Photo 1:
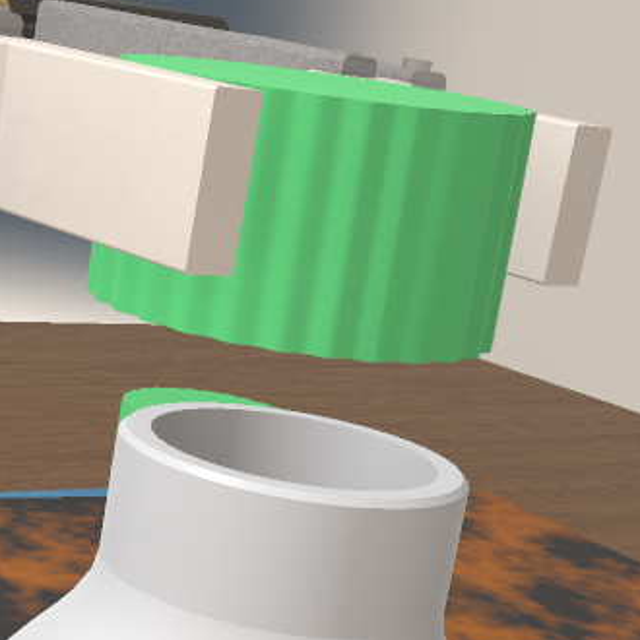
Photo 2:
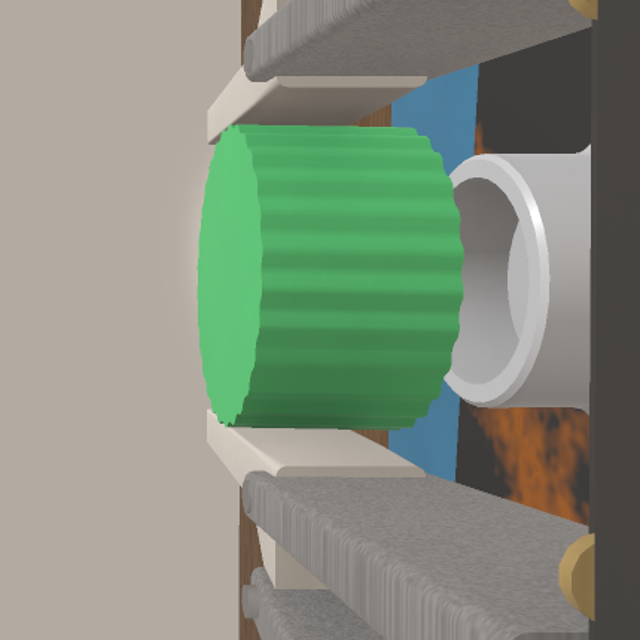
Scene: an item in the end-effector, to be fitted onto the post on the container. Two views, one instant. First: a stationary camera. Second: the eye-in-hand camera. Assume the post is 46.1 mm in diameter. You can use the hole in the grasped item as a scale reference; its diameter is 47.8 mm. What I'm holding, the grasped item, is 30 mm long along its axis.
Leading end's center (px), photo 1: [287, 313]
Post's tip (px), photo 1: [293, 447]
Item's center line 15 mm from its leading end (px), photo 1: [305, 199]
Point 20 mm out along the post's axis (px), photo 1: [320, 297]
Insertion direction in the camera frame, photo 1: [-0.14, 0.96, 0.24]
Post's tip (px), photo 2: [471, 280]
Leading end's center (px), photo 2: [391, 278]
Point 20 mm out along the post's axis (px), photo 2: [362, 281]
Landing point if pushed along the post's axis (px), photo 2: [485, 278]
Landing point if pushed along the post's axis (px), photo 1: [265, 436]

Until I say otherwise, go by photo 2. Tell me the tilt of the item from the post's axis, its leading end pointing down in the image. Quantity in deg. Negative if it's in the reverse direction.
1

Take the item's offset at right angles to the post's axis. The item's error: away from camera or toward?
Toward the camera.

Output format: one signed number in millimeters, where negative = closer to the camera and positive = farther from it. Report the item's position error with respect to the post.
-5

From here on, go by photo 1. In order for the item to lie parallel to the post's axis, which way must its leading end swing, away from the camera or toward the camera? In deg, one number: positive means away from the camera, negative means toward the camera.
-1

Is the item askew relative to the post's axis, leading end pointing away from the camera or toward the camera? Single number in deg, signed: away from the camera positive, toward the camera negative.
1
